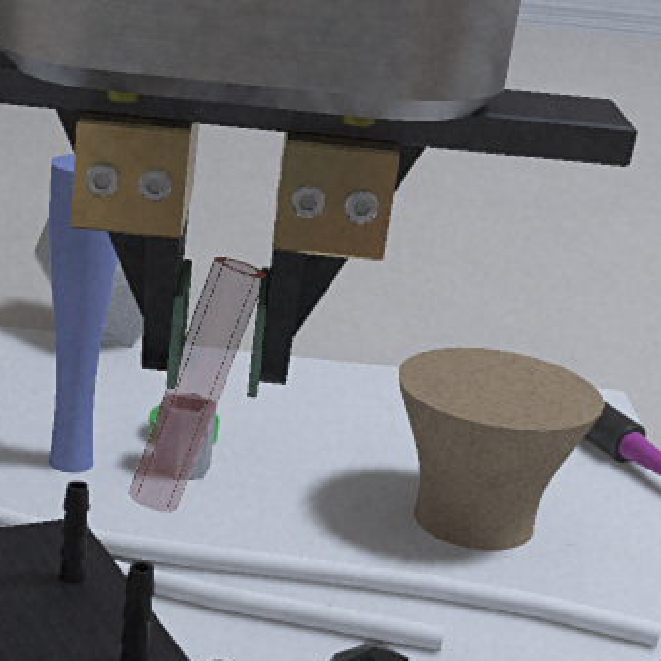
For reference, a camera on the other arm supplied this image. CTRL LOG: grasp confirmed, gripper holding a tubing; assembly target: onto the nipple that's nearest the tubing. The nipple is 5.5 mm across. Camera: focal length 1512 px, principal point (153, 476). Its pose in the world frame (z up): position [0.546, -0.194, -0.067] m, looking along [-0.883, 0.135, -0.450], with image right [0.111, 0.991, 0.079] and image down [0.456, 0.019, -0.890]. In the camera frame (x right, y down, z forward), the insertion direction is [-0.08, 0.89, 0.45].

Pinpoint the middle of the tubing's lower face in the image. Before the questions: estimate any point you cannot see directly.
(152, 500)
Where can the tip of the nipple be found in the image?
(141, 567)
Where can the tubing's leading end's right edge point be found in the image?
(176, 508)
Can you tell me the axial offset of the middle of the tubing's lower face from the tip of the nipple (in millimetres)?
14.6 mm
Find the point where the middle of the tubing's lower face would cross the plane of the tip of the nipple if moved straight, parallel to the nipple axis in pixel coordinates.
(146, 571)
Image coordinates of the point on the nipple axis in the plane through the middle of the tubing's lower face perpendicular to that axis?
(147, 496)
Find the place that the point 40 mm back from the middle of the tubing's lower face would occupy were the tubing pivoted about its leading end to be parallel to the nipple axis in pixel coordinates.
(171, 286)
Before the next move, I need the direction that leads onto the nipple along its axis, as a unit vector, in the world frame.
[0.00, 0.00, -1.00]
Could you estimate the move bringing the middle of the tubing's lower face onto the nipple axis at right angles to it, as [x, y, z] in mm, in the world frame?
[-1.4, -0.7, 0.0]
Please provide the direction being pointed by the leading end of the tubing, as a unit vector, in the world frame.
[0.05, -0.26, -0.96]
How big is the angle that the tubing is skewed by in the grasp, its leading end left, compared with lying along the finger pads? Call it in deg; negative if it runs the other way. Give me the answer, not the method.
14
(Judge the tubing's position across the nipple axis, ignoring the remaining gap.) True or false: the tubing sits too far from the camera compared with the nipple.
False
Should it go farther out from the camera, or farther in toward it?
Farther out from the camera, 1.3 mm.
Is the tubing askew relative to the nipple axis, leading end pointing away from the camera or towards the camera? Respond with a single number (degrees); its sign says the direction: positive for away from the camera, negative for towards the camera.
-5
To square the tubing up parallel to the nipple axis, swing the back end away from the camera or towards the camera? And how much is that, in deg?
towards, 5°
